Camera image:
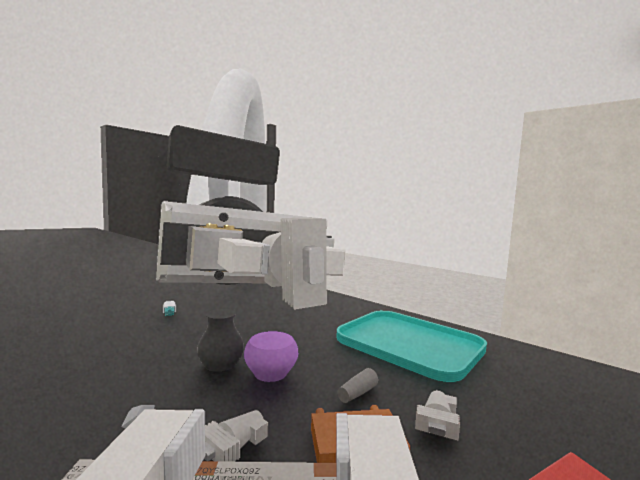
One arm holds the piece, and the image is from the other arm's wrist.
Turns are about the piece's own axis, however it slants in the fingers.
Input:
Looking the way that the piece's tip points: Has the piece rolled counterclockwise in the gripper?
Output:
No
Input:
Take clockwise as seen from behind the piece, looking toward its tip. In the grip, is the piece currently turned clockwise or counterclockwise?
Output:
Clockwise
